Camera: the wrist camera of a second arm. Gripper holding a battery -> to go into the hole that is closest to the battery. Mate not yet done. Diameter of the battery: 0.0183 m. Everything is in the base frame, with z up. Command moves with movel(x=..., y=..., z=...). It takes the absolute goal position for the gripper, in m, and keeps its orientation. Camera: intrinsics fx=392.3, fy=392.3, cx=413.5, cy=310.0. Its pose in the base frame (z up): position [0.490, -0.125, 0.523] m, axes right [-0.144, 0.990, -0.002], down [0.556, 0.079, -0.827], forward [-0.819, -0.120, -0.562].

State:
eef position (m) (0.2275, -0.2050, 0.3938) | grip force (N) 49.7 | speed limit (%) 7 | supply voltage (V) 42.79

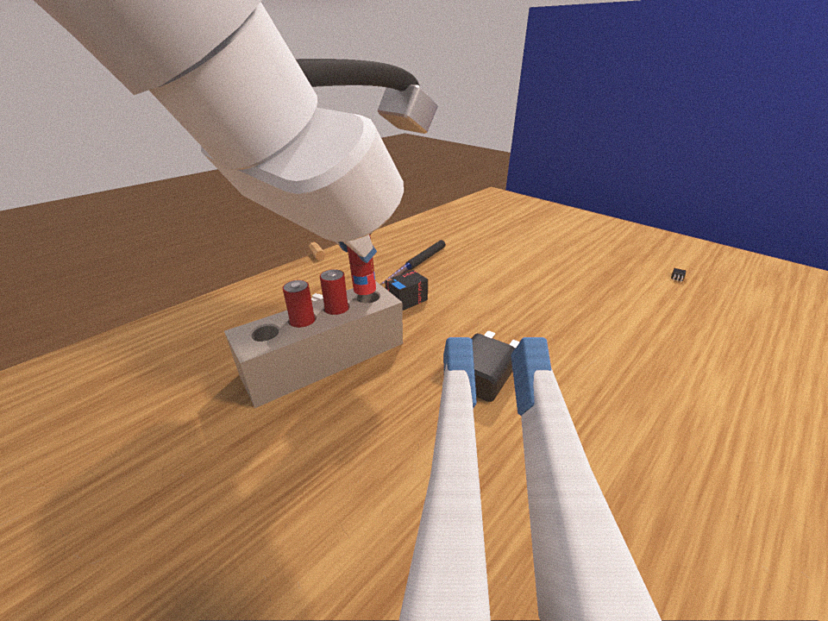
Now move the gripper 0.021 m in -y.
movel(x=0.2275, y=-0.2260, z=0.3938)

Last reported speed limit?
7%
